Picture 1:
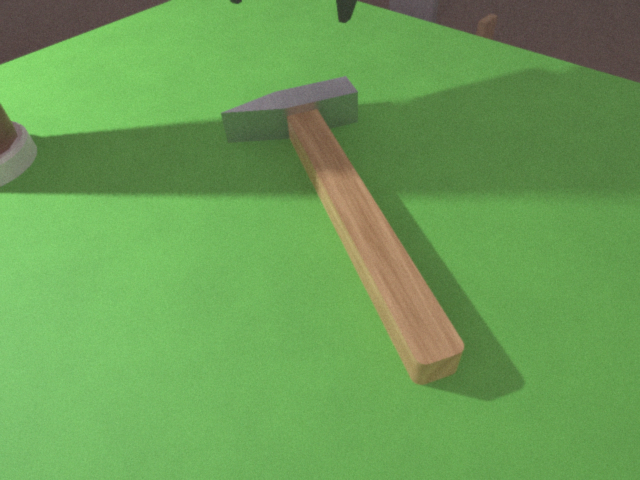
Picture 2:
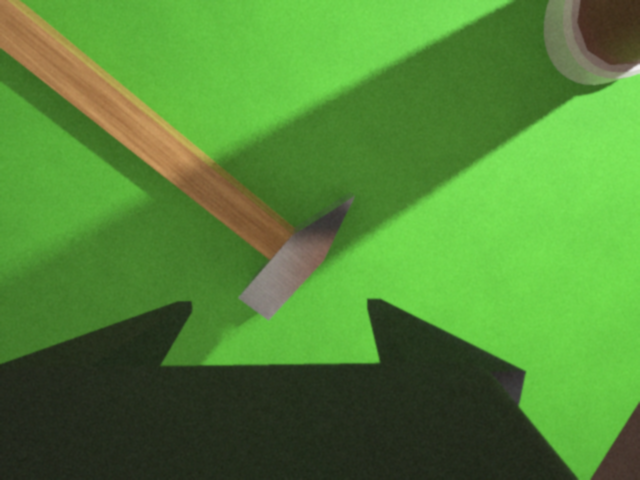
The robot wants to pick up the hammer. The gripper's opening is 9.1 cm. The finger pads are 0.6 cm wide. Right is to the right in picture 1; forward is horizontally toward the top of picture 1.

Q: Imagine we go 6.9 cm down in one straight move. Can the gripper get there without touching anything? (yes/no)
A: yes
